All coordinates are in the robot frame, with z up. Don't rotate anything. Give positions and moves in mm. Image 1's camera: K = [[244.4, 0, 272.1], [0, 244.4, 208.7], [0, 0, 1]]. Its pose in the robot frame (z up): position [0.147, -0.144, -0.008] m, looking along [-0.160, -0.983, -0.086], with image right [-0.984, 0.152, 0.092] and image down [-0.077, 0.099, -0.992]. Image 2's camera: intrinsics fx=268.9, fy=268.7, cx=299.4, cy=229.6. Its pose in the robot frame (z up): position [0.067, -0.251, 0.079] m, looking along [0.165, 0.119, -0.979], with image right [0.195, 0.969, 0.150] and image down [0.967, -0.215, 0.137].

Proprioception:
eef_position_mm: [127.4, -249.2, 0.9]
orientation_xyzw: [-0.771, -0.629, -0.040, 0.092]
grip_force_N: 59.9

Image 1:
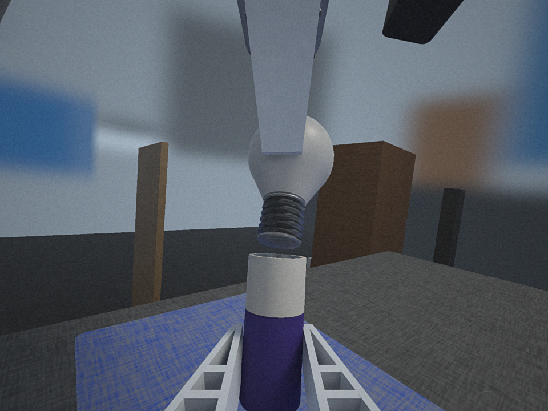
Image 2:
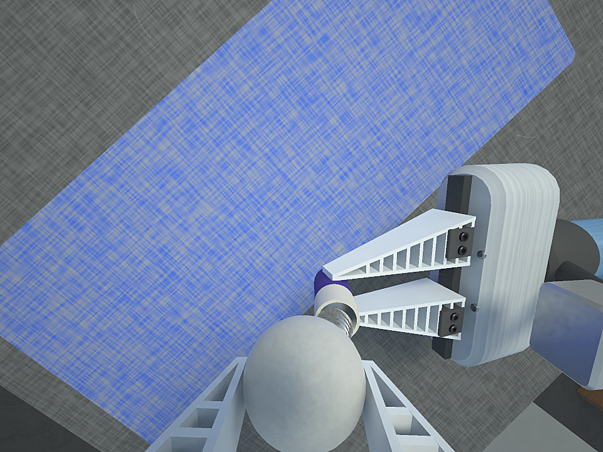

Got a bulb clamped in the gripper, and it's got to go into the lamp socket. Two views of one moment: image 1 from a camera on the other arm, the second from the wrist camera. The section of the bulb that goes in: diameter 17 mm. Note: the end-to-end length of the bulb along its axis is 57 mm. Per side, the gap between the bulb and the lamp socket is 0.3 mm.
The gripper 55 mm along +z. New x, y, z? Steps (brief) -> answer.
Now at [127.4, -249.2, 0.9]
Move by [0.0, 0.0, 55.0]
x: 127.4 + 0.0 = 127.4
y: -249.2 + 0.0 = -249.2
z: 0.9 + 55.0 = 55.9
Answer: [127.4, -249.2, 55.9]
